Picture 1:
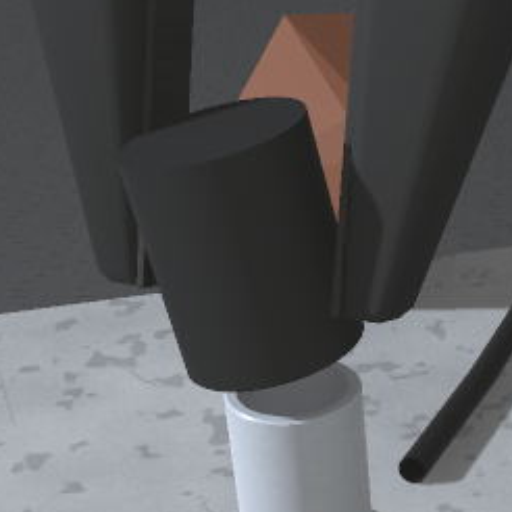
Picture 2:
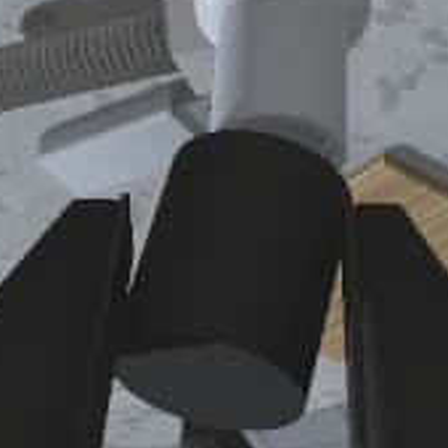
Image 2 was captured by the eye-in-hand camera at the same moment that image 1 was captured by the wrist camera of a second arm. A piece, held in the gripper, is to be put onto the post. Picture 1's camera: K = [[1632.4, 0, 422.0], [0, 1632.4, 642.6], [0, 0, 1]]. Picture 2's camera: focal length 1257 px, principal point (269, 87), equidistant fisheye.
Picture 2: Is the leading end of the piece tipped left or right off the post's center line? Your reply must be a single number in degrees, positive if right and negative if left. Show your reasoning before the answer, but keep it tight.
Leading end at (261, 186)
20 mm back along its center line: (210, 368)
If it were straight, that would be at (253, 372)
The difference has a component of 43.5 px left
At about 11.44 px/mm, that's 43.5 / 11.44 = 3.8 mm
Its tail end leans asin(3.8 / 20) = 11° that way, so its leading end points right
Final answer: 11

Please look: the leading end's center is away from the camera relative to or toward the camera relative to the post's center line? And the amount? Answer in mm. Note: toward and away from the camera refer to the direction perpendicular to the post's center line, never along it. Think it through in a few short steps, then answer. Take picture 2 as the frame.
Picture 2: leading end at (261, 186), post at (277, 155)
Picture 1: leading end at (276, 350), post at (292, 387)
Let g be the gap along the axis, d the offset away from picture 2's camera, and s the offset to the right in picture 2
s ≈ -1.4 mm
In picture 2 it looks 3.0 mm out along the axis: 0.8 g + 0.59 d = 3.0
In picture 1 it looks 3.7 mm out along the axis: 0.88 g - 0.41 d - 0.24 s = 3.7
Solving: g = 3.8 mm, d = -0.1 mm
Final answer: toward, 0.1 mm

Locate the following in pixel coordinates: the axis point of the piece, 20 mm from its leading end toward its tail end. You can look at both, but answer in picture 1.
(216, 151)

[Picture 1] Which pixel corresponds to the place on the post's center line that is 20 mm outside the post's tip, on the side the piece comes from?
(271, 193)

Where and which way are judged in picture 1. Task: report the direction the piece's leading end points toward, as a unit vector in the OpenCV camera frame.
[0.22, 0.81, 0.54]

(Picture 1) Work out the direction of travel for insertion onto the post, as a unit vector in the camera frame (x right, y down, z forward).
[0.05, 0.79, 0.61]

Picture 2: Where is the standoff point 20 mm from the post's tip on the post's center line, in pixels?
(271, 335)

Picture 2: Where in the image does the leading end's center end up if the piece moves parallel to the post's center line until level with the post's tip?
(263, 154)

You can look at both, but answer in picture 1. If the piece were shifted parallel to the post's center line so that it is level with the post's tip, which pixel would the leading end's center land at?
(280, 384)

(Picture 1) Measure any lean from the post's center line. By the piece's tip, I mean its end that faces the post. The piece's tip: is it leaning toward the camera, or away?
toward

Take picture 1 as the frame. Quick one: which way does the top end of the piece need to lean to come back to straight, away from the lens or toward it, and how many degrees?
Toward the lens, 5°
